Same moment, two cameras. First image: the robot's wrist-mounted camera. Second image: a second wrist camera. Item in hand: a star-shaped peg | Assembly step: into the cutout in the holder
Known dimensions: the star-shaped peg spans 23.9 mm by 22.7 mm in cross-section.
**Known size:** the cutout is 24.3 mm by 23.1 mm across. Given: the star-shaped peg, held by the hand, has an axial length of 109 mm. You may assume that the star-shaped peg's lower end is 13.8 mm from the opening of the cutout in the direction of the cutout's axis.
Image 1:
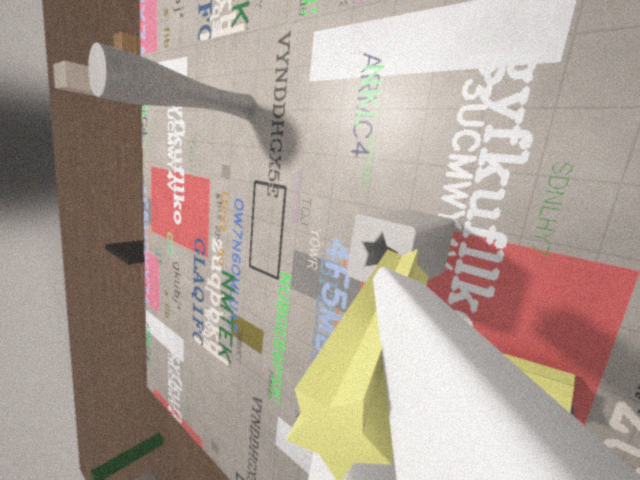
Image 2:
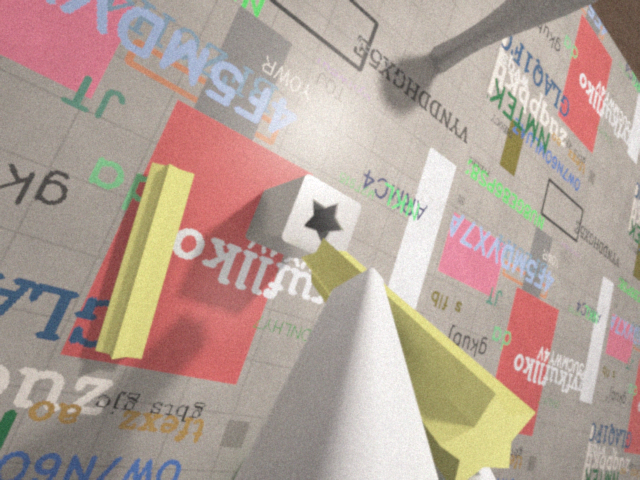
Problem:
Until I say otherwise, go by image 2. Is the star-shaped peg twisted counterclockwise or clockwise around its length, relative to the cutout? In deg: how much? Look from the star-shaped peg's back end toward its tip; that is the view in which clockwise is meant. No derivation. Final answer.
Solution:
clockwise, 23 deg

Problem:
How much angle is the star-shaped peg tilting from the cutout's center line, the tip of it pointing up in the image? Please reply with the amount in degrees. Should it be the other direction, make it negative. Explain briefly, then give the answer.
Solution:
Tip at x=324, y=261
50 mm back along its center line: x=366, y=307
If it were straight, that would be at x=389, y=270
The difference has a component of 37.0 px down in the image
At about 2.69 px/mm, that's 37.0 / 2.69 = 13.8 mm
Its back end leans asin(13.8 / 50) = 16° that way, so its tip points up in the image
Answer: 16

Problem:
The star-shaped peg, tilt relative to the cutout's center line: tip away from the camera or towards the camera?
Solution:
away

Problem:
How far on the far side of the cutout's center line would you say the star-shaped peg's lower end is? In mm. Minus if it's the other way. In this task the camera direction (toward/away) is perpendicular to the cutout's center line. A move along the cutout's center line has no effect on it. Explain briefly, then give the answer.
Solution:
Image 2: tip at x=324, y=261, cutout at x=324, y=220
Image 1: tip at x=403, y=268, cutout at x=378, y=253
Let g be the gap along the axis, d the offset away from image 2's camera, and s the offset downward in image 2
s ≈ 21.4 mm
In image 2 it looks -1.7 mm out along the axis: 0.49 g + 0.86 d - 0.1 s = -1.7
In image 1 it looks -10.0 mm out along the axis: 0.51 g - 0.15 d - 0.85 s = -10.0
Solving: g = 13.9 mm, d = -7.4 mm
Answer: -7.4
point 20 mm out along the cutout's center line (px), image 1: x=359, y=259
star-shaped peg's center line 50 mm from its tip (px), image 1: x=385, y=312
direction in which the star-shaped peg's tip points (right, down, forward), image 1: [0.36, -0.24, 0.90]
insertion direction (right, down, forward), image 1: [0.63, -0.11, 0.77]
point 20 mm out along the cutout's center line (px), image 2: x=343, y=219
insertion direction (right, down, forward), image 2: [-0.48, -0.01, 0.88]
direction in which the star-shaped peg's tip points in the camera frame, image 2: [-0.30, -0.28, 0.91]
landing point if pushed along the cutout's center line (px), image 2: x=311, y=259
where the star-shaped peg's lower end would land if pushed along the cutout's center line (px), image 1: x=414, y=263

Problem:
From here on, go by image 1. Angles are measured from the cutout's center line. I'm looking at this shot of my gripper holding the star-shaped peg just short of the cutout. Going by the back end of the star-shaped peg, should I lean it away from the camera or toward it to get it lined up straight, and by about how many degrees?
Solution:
Away from the camera, 14°
